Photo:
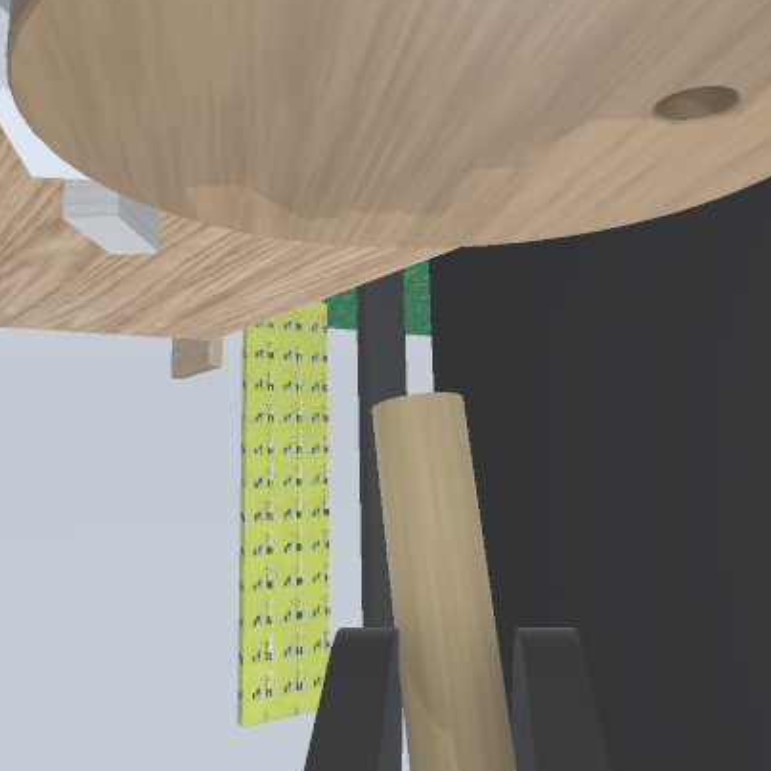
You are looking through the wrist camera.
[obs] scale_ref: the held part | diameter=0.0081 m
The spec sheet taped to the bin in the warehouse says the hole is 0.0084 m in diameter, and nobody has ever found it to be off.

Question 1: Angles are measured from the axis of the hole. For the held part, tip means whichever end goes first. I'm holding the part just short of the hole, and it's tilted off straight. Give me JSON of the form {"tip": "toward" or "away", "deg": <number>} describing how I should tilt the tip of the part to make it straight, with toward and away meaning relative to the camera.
{"tip": "toward", "deg": 6}
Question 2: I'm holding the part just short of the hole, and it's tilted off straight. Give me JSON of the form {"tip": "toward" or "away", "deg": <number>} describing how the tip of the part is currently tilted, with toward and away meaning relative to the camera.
{"tip": "away", "deg": 6}
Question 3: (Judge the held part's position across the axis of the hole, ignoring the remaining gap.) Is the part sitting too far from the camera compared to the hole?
No
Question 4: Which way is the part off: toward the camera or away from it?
Toward the camera, 8.3 mm.
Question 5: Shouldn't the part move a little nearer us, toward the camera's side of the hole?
No
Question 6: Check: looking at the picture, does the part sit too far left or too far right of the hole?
Too far left
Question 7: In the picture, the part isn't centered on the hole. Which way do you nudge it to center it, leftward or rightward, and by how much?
Rightward, 28.4 mm
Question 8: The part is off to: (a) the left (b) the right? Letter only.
a
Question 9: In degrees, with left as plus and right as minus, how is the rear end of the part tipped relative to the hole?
-6°
